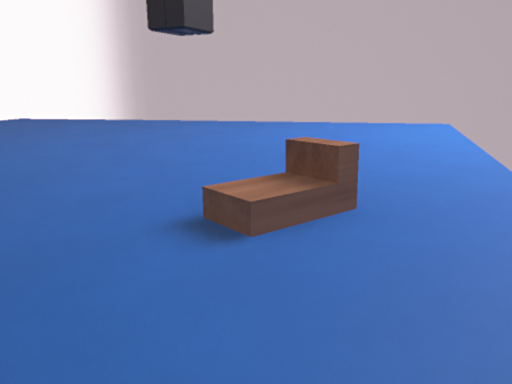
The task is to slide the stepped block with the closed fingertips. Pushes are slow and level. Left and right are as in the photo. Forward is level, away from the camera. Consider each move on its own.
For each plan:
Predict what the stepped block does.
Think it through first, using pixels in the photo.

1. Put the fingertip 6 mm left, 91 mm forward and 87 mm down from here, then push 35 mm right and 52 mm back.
Center of mass: [290, 189]
Path: [202, 194] to [257, 217]
Looking along the push, its line passes 30 mm right of the center of mass.
Pushing on the right turns it counterclockwise.
Answer: It slides, and turns counterclockwise by about 45° (seen from above).

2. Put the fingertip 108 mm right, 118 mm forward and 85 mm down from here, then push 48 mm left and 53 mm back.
Center of mass: [290, 189]
Path: [372, 180] to [312, 200]
Looking along the push, its line passes 10 mm left of the center of mass.
Pushing on the left turns it clockwise.
Answer: It slides, and turns clockwise by about 10° (seen from above).

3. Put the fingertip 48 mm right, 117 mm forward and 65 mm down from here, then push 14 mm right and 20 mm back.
Center of mass: [290, 189]
Path: [285, 152] to [310, 157]
Looking along the push, its line passes 31 mm left of the center of mass.
Pushing on the left turns it clockwise.
Answer: It slides, and turns clockwise by about 15° (seen from above).

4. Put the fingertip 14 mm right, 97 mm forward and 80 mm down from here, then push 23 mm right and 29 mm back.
Center of mass: [290, 189]
Path: [234, 181] to [271, 191]
Looking along the push, its line passes 6 mm right of the center of mass.
Pushing on the right turns it counterclockwise.
Answer: It slides, and turns counterclockwise by about 25° (seen from above).

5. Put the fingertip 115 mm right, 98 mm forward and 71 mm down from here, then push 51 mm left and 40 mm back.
Center of mass: [290, 189]
Path: [391, 165] to [321, 179]
Looking along the push, its line passes 16 mm left of the center of mass.
Pushing on the left turns it clockwise.
Answer: It slides, and turns clockwise by about 25° (seen from above).
